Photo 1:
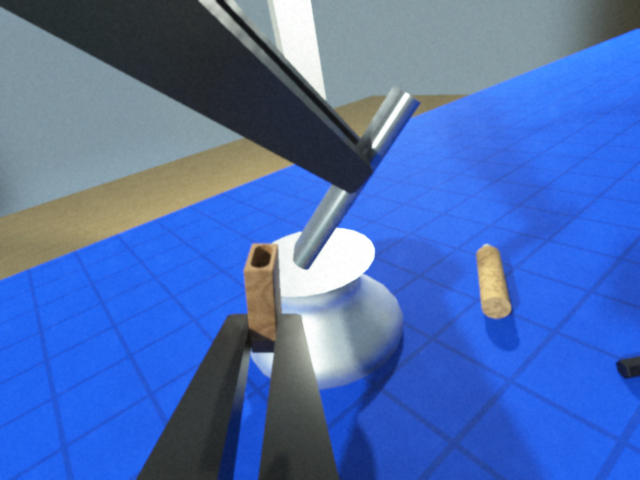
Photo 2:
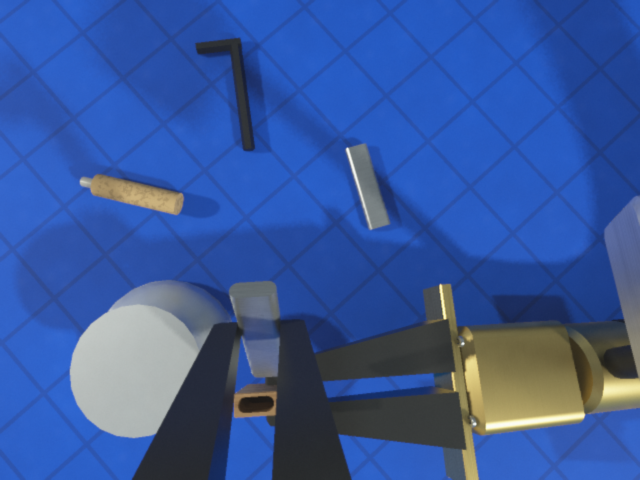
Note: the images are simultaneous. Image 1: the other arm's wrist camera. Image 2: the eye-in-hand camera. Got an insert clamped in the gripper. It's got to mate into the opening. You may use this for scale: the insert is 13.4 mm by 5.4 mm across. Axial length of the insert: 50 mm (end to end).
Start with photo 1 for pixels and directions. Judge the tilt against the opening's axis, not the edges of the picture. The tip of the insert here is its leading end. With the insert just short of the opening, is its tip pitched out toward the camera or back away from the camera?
Back away from the camera
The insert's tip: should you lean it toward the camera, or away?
toward
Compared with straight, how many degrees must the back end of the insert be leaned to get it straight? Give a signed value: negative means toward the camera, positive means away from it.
+4°
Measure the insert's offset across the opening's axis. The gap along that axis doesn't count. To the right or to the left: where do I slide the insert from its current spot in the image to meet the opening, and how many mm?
To the left, 11.4 mm
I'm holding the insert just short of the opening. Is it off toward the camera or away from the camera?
It's off toward the camera.
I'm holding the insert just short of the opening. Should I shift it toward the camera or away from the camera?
I should shift it away from the camera.
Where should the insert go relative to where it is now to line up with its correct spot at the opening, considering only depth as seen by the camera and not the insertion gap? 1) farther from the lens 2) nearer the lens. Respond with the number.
1
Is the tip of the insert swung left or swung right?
It's swung left.
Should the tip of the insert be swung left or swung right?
It should be swung right.
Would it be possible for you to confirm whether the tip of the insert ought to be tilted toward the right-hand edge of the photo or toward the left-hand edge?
It ought to be tilted toward the right-hand edge.
